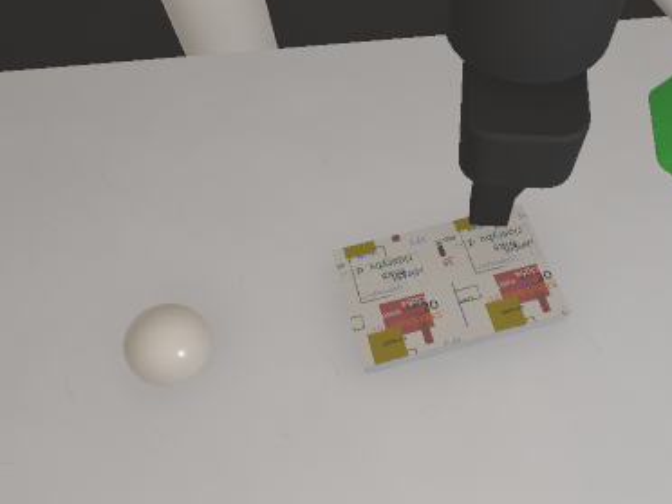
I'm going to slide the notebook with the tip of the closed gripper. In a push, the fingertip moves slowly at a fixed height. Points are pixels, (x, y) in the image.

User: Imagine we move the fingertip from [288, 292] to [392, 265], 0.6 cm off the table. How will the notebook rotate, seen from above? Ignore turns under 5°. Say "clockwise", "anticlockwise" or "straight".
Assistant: clockwise

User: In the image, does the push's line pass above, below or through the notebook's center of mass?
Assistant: Above it

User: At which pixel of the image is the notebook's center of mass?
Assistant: [447, 284]
